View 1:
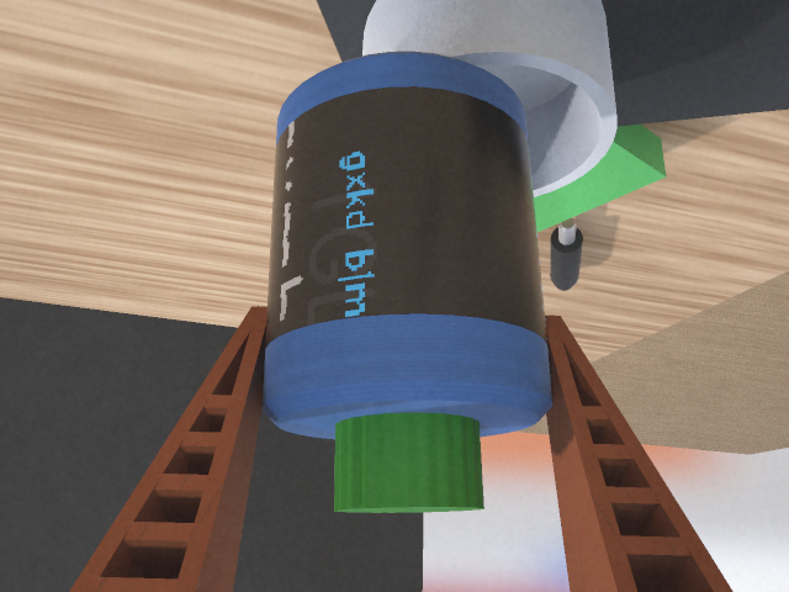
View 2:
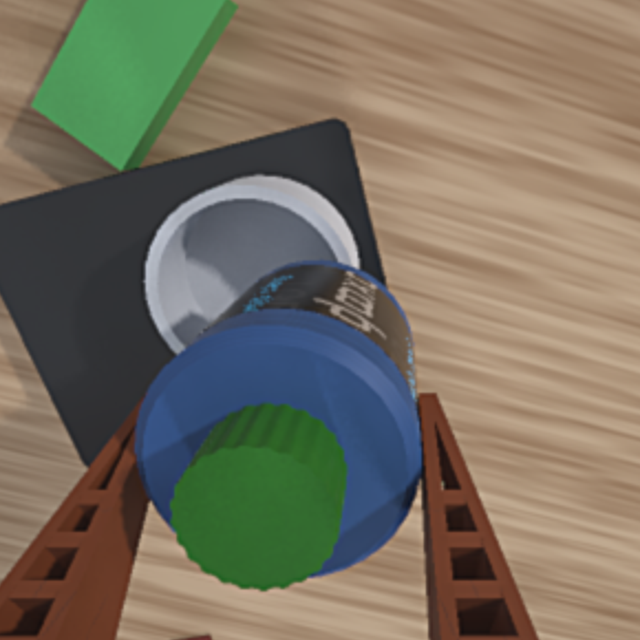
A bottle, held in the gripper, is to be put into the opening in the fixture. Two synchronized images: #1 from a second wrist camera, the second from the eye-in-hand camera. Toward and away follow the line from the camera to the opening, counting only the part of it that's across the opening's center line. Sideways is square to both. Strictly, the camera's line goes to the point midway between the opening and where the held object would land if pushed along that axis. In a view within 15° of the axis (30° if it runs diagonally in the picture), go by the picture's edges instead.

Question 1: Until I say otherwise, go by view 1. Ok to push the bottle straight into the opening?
Not yet. Tilt the bottle's back end 2° left and 3° towards the camera, pivoting on its leading end. Shift the bottle 15.2 mm right and 13.1 mm away from the camera. Then slide it straight in.
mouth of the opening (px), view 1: (484, 141)
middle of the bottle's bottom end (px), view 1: (401, 125)
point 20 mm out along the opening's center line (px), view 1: (486, 234)
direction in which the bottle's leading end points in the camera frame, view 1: [-0.01, -0.94, 0.34]
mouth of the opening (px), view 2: (251, 293)
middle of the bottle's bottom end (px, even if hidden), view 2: (321, 349)
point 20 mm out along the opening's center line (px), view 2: (231, 321)
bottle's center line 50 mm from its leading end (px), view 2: (276, 463)
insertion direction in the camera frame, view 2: [-0.01, -0.35, 0.94]
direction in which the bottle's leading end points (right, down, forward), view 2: [0.04, -0.31, 0.95]
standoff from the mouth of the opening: 5.6 mm
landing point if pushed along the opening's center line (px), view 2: (323, 340)
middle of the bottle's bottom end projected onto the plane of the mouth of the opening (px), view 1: (402, 99)
